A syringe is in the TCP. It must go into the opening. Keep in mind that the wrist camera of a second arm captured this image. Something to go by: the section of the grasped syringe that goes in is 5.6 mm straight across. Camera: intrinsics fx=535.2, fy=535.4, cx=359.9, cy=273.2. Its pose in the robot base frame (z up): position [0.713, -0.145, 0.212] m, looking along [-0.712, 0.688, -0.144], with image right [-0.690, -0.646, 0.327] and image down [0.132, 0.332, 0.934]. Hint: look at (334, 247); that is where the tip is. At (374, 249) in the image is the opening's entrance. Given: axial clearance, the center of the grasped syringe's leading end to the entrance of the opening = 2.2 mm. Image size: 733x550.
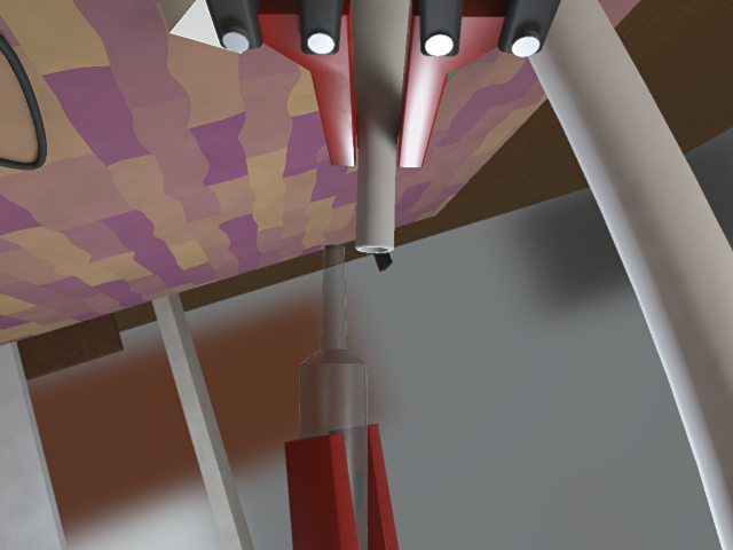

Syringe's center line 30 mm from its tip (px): (333, 389)
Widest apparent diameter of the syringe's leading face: 20 px
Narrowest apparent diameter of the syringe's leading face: 5 px
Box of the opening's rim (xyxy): [360, 247, 388, 252]
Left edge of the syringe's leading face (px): (323, 247)
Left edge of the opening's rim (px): (360, 249)
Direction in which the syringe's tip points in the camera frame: [0.00, -0.98, 0.18]
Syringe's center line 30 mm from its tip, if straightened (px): (329, 388)
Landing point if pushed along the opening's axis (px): (334, 237)
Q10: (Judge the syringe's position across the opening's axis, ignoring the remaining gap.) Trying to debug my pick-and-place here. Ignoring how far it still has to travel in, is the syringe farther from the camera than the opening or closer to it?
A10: Closer
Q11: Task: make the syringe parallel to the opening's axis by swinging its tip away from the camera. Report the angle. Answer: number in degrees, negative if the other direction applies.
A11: -3
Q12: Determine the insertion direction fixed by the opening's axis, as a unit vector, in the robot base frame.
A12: [-0.25, -0.25, -0.93]
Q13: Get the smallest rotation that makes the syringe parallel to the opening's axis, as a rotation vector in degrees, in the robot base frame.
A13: [-3, 0, 1]
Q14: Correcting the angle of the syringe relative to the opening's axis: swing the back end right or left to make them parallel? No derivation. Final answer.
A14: Left
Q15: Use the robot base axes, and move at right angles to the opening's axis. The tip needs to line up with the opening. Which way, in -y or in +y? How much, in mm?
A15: +y, 4.1 mm
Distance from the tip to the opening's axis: 16.3 mm
